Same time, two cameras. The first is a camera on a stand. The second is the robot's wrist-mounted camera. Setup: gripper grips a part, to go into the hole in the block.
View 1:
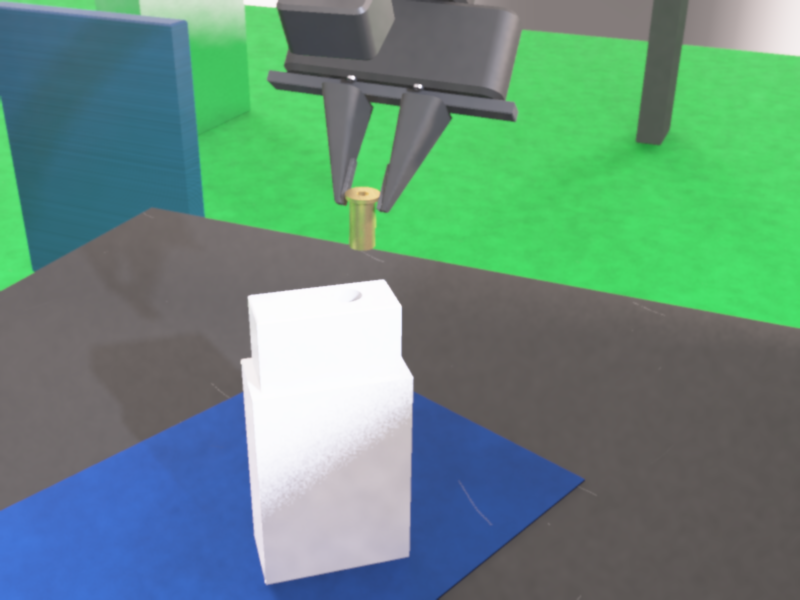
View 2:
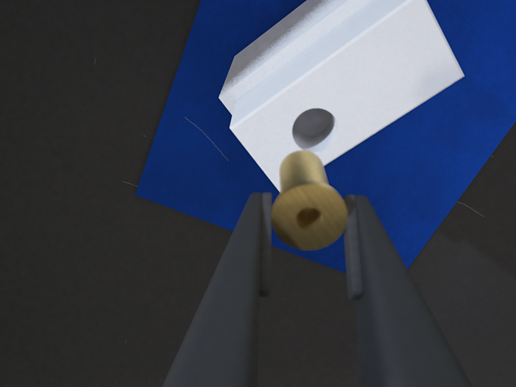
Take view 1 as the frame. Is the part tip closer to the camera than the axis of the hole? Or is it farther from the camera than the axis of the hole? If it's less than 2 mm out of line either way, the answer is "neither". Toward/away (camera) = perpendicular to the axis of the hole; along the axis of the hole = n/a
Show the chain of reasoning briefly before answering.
View 1: tip at (362, 245), hole at (347, 295)
View 2: tip at (301, 171), hole at (315, 130)
Let g be the gap along the axis, d the offset away from view 1's camera, and s the offset to the right in view 1
s ≈ 7.5 mm
In view 1 it looks 24.3 mm out along the axis: 0.89 g + 0.45 d = 24.3
In view 2 it looks 9.1 mm out along the axis: 0.33 g + 0.94 d - 0.01 s = 9.1
Solving: g = 27.2 mm, d = 0.2 mm
Answer: neither

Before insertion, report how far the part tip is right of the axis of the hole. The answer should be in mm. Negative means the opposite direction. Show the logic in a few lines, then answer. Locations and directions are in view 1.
Tip at (362, 245), hole at (347, 295)
Gap along the axis ≈ 27.2 mm
Pushed straight in, it lands at (362, 294)
Its miss has a component of 15.0 px right
Scale that way ≈ 2.0 px/mm
Offset = 15.0 / 2.0 = 7.5 mm
Answer: 7.5

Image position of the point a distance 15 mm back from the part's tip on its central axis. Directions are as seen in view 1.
(362, 216)

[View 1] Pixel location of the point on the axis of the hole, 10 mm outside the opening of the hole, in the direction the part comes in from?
(347, 277)

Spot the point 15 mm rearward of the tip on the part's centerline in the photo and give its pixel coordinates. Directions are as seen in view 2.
(305, 195)

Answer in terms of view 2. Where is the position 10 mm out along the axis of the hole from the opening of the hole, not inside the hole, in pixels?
(318, 140)

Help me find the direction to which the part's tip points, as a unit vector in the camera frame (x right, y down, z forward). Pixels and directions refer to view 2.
[0.03, -0.45, 0.89]

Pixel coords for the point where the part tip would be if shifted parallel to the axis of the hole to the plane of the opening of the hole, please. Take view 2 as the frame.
(294, 139)

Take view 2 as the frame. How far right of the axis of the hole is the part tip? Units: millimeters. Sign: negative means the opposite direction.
-7.4
